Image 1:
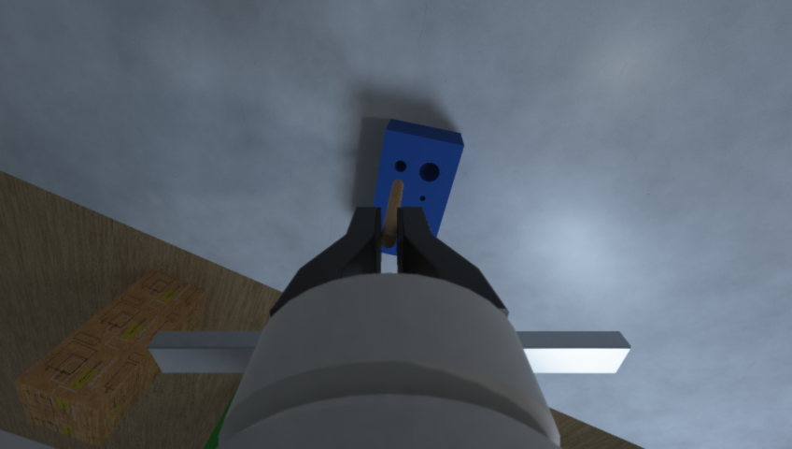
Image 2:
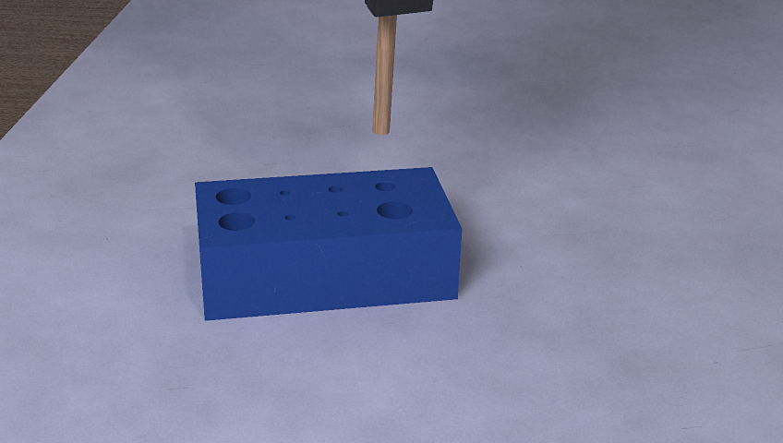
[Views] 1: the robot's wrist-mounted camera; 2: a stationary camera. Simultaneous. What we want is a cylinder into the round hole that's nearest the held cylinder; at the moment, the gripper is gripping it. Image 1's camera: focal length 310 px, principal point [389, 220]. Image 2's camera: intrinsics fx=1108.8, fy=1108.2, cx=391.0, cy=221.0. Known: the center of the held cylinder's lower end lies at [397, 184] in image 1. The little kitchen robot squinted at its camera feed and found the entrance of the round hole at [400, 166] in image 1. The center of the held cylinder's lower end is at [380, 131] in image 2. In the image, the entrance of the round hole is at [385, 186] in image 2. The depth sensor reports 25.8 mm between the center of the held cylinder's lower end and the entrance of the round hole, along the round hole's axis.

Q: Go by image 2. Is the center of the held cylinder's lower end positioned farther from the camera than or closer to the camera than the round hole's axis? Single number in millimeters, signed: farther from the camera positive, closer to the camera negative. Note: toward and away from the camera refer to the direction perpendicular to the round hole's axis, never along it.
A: -1.8
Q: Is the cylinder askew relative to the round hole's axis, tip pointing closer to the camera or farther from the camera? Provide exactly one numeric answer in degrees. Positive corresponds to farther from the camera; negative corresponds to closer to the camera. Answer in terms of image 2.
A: 1
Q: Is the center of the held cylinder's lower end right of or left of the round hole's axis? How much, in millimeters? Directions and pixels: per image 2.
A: left, 2.3 mm
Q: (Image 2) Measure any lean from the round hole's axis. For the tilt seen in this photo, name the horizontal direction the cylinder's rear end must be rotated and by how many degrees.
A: Left, 2°
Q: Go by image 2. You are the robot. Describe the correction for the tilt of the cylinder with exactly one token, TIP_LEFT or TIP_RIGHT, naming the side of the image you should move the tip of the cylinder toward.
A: TIP_RIGHT
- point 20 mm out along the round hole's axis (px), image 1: [397, 177]
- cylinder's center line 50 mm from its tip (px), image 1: [391, 222]
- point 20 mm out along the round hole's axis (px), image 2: [386, 142]
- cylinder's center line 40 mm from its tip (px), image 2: [386, 36]
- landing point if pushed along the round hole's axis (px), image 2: [379, 188]
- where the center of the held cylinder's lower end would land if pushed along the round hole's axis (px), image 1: [401, 170]
